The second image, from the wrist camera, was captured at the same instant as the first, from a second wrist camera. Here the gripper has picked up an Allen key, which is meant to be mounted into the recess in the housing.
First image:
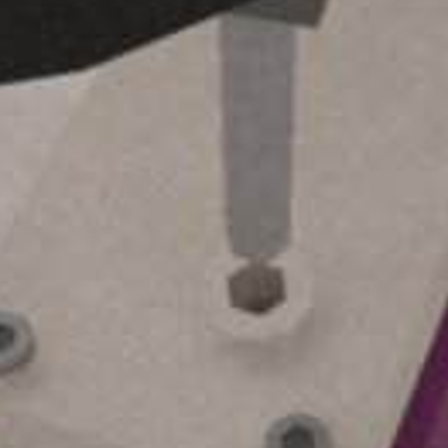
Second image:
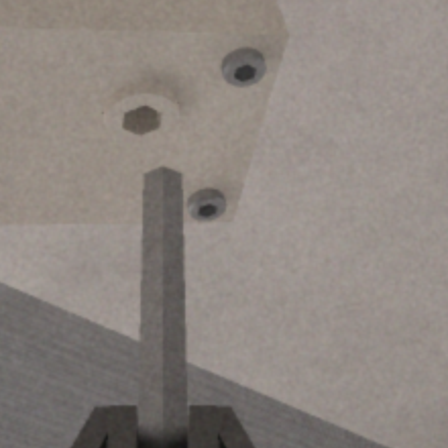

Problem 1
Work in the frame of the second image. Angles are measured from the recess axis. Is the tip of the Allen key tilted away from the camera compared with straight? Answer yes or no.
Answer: yes

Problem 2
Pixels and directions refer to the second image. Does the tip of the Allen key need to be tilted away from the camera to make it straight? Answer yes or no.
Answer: no

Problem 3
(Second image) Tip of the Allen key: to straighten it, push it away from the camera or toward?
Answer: Toward

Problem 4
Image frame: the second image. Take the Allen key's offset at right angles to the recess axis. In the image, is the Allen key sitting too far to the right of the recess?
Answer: Yes

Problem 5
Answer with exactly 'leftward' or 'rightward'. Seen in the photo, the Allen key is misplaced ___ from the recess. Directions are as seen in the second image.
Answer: rightward

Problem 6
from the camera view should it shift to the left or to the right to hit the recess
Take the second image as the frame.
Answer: to the left

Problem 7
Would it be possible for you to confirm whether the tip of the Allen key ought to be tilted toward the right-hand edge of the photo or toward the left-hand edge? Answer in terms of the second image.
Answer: It ought to be tilted toward the left-hand edge.

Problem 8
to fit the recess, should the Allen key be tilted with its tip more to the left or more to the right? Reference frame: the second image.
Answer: left

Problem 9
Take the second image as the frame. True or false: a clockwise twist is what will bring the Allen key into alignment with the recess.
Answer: True

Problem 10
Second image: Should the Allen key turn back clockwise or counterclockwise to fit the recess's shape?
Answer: clockwise

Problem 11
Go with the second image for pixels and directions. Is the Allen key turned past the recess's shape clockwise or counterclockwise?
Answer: counterclockwise

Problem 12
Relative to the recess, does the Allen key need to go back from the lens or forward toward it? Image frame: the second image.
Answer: Back from the lens, 0.8 mm.

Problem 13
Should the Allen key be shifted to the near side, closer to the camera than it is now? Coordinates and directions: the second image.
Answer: No

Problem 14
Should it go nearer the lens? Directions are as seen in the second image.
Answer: No
